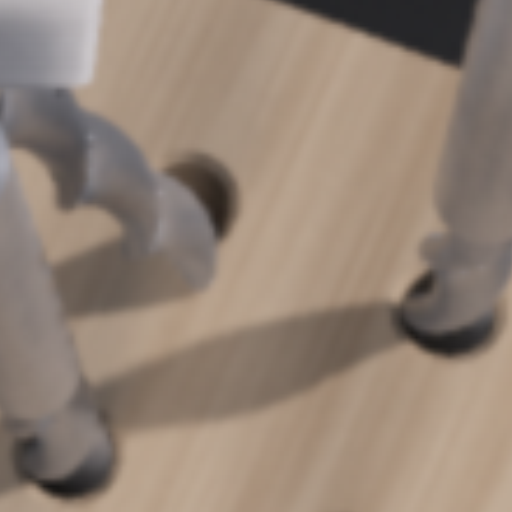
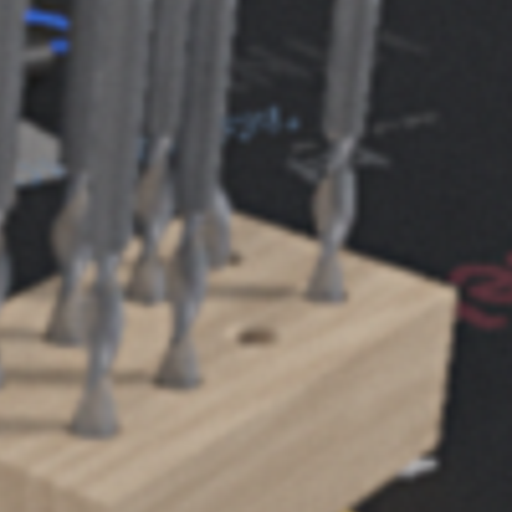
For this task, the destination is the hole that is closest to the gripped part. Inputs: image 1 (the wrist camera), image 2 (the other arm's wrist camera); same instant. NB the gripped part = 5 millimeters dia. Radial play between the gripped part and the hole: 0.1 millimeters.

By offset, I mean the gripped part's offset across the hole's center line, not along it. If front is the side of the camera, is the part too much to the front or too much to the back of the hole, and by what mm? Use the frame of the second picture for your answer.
Too much to the front, 3 mm.
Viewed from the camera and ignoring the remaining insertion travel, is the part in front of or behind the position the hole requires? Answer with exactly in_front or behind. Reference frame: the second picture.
in_front
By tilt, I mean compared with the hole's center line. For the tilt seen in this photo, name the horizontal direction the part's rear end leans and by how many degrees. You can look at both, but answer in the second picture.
Left, 12°
